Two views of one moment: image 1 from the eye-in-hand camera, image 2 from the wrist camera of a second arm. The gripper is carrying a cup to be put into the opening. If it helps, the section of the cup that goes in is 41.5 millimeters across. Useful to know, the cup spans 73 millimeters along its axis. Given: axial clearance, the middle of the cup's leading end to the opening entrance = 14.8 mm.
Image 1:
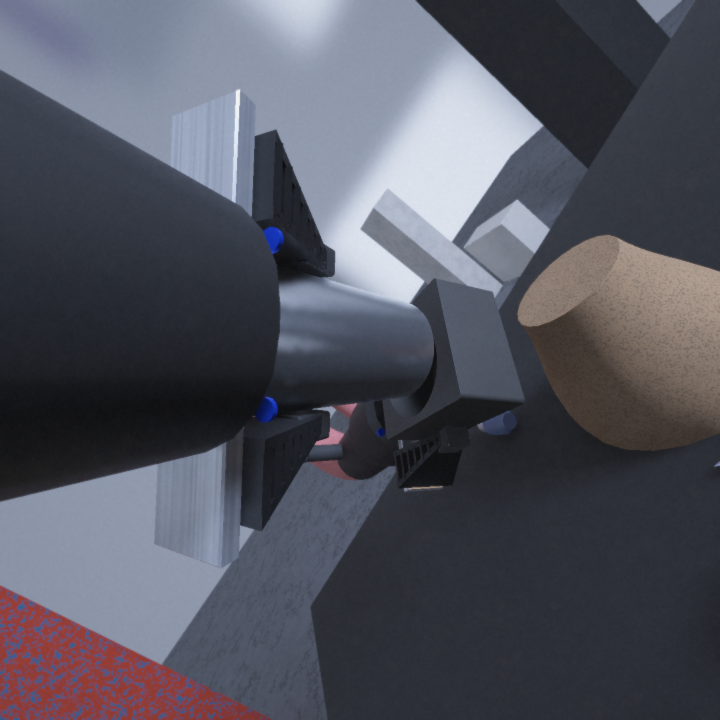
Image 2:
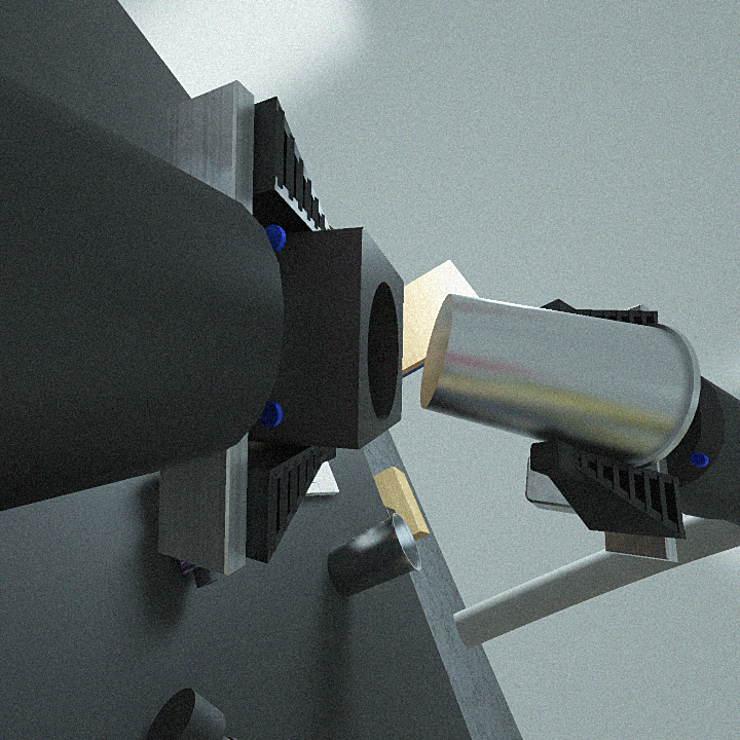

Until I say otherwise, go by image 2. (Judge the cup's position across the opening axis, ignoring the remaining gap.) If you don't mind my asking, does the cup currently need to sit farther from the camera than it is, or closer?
closer
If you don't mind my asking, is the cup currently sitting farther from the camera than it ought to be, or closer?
farther
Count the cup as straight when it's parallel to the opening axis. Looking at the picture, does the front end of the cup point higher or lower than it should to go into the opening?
higher
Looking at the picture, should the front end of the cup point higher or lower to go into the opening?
lower
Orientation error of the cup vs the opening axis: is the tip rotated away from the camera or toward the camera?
toward
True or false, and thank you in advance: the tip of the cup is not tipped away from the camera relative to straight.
True
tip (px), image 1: (395,350)
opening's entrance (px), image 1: (408,369)
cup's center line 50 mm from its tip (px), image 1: (293,342)
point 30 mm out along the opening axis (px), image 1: (350,362)
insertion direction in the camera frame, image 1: [0.92, 0.11, 0.38]
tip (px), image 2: (435,351)
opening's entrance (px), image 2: (385,352)
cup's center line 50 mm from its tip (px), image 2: (572,381)
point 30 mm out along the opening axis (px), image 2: (480,353)
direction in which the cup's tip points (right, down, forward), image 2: [-0.98, -0.22, 0.00]
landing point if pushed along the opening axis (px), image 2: (394,351)
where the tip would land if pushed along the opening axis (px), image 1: (424,354)
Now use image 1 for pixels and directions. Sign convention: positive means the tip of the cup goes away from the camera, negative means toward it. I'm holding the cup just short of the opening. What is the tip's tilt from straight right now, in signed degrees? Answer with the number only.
19
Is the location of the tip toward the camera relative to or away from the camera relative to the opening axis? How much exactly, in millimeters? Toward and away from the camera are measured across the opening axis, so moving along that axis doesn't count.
toward, 12 mm
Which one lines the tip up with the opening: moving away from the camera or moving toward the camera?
away
